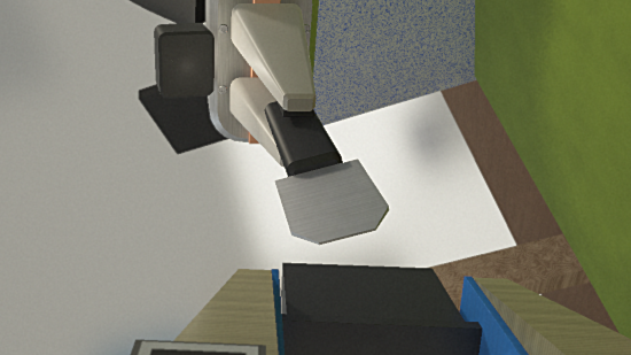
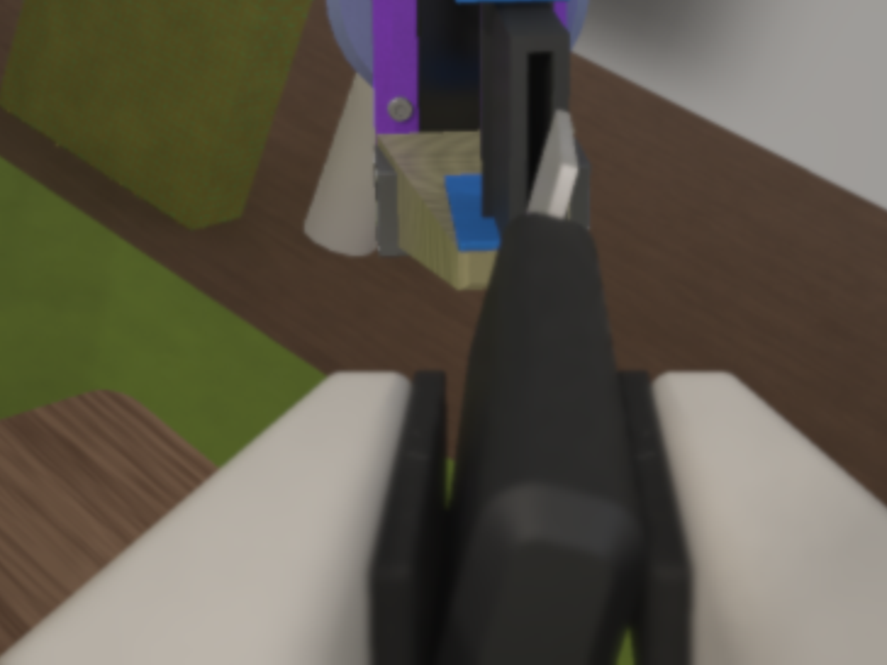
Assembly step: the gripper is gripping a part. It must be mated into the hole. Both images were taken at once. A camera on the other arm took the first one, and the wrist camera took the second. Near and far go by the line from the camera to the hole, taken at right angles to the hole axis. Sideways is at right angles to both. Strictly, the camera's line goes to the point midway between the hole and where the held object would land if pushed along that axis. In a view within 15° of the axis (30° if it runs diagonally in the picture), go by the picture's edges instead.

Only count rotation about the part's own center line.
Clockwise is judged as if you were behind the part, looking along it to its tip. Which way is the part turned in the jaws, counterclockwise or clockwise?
Clockwise
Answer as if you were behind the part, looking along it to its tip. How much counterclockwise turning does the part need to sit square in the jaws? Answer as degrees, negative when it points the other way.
15
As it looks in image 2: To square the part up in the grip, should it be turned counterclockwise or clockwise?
Counterclockwise
